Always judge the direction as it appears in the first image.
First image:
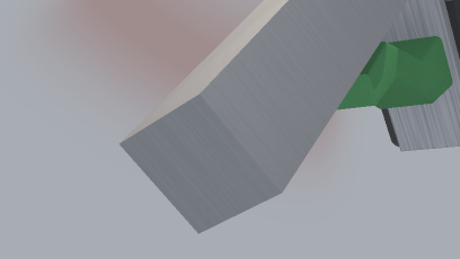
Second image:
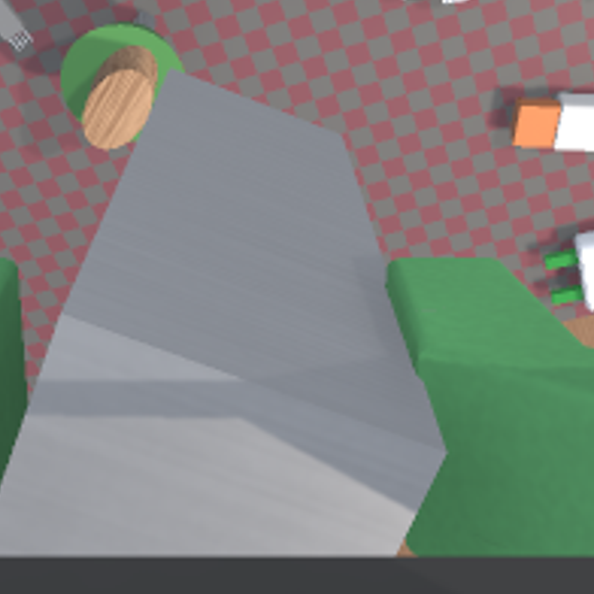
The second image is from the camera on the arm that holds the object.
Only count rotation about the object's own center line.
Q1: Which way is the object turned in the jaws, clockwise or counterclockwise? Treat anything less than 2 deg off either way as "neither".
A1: Counterclockwise
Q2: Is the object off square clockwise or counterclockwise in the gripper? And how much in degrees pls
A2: 21.1 deg counterclockwise
